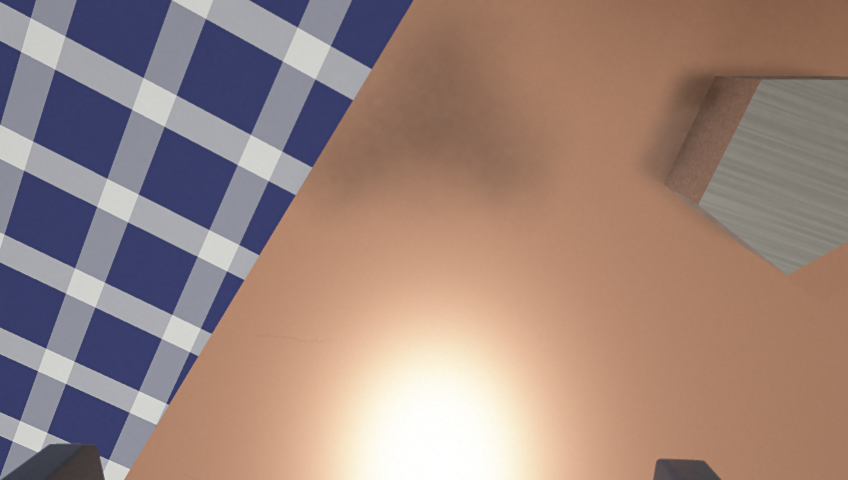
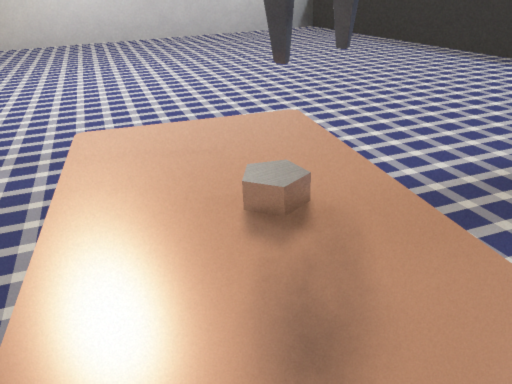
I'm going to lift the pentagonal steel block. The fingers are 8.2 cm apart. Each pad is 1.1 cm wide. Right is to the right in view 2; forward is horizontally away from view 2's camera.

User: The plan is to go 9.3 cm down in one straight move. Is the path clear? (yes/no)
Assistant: no
